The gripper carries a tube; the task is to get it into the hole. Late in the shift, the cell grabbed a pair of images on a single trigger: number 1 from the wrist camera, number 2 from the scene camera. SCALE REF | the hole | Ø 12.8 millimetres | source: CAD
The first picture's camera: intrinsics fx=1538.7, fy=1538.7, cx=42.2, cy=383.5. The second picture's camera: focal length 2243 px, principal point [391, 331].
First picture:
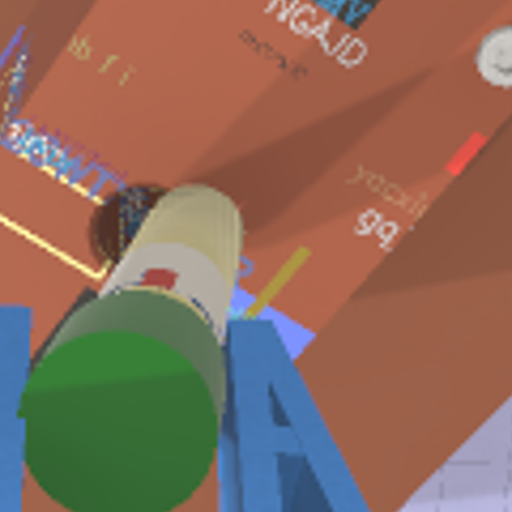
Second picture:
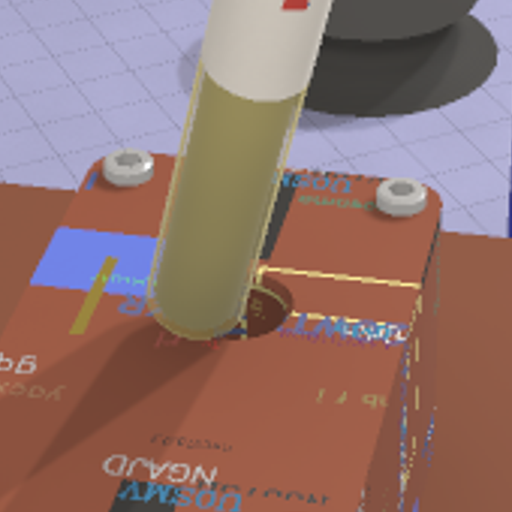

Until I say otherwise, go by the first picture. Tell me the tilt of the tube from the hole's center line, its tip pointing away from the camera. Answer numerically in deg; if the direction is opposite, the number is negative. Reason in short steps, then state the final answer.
If it were straight, the tube would be seen about 27° from end-on
It's seen about 10° from end-on
Its back end leans 27 - 10 = 17° towards the camera, so its tip points away from the camera
Answer: +17

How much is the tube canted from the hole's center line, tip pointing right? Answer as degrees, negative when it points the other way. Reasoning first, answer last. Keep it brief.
Tip at [194, 233]
50 mm back along its center line: [158, 324]
If it were straight, that would be at [210, 466]
The difference has a component of 47.2 px left
At about 10.63 px/mm, that's 47.2 / 10.63 = 4.4 mm
Its back end leans asin(4.4 / 50) = 5° that way, so its tip points right
Answer: +5

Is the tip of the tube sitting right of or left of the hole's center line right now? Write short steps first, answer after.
Tip at [194, 233], hole at [146, 234]
Gap along the axis ≈ 2.8 mm
Pushed straight in, it lands at [194, 223]
Its miss has a component of 48.6 px right
Scale that way ≈ 7.99 px/mm
Offset = 48.6 / 7.99 = 6.1 mm
Answer: Right

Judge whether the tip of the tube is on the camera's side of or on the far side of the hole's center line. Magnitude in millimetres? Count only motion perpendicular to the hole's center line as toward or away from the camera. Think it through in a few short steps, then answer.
The first picture: tip at [194, 233], hole at [146, 234]
The second picture: tip at [193, 304], hole at [235, 304]
Let g be the gap along the axis, d the offset away from the first picture's camera, and s the offset to the right in the first picture
s ≈ 6.1 mm
In the first picture it looks -0.1 mm out along the axis: 0.45 g + 0.89 d - 0.03 s = -0.1
In the second picture it looks 0.1 mm out along the axis: 0.81 g + 0.53 d - 0.23 s = 0.1
Solving: g = 2.7 mm, d = -1.3 mm
Answer: Camera's side, 1.3 mm

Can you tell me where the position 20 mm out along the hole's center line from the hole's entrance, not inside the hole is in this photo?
[146, 312]

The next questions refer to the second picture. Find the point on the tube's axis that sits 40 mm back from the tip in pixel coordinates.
[254, 68]

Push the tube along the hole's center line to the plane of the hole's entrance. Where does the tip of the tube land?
[194, 323]

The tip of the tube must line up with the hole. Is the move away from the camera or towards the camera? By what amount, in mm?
Away, 3.6 mm

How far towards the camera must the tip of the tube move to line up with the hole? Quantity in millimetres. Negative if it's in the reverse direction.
-3.6
